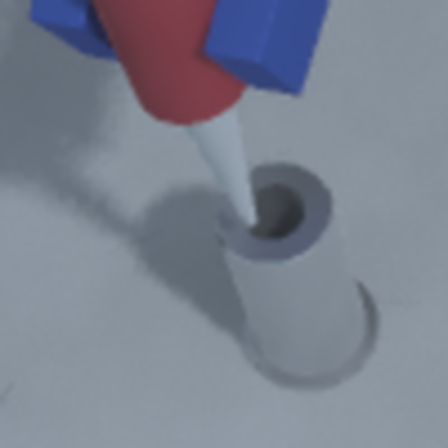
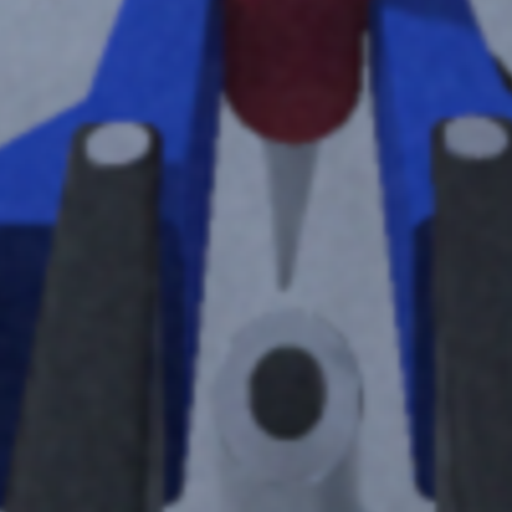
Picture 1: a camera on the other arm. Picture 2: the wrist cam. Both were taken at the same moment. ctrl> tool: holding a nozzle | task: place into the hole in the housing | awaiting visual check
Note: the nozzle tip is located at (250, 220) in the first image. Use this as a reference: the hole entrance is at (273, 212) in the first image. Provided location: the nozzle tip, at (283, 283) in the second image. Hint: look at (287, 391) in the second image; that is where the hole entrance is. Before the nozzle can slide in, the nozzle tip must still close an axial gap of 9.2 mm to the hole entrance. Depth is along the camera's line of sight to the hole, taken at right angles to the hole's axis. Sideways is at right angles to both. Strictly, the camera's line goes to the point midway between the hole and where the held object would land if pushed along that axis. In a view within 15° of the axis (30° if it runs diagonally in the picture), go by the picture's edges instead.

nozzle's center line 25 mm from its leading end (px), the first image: (213, 127)
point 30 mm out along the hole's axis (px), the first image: (238, 106)
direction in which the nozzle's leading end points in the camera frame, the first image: [0.08, 0.57, 0.82]
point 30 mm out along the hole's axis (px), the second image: (285, 233)
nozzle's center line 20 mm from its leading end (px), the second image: (288, 178)
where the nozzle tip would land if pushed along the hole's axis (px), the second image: (284, 328)
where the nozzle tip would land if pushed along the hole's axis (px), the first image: (261, 250)
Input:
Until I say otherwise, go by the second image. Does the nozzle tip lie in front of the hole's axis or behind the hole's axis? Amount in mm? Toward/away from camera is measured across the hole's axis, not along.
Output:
6.8 mm behind
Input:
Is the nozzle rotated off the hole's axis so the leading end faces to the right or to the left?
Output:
left
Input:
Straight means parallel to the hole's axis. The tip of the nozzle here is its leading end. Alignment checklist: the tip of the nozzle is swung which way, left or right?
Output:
left
